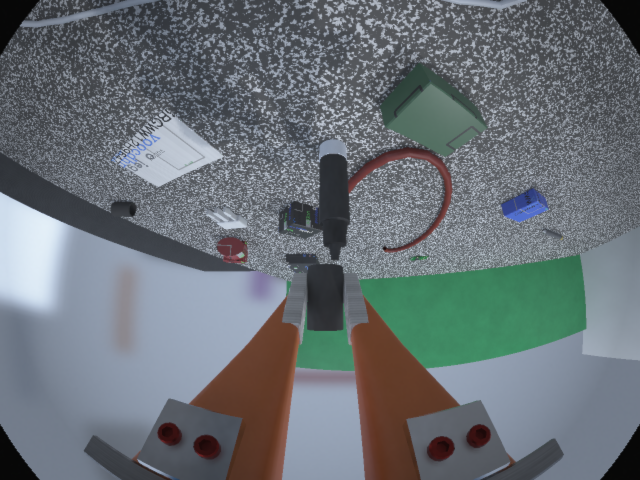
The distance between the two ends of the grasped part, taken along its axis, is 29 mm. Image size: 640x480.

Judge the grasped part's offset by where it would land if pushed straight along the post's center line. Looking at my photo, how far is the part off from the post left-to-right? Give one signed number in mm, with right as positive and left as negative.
-5 mm

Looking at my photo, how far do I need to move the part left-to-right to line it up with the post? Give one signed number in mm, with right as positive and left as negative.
+5 mm

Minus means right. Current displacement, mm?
5 mm
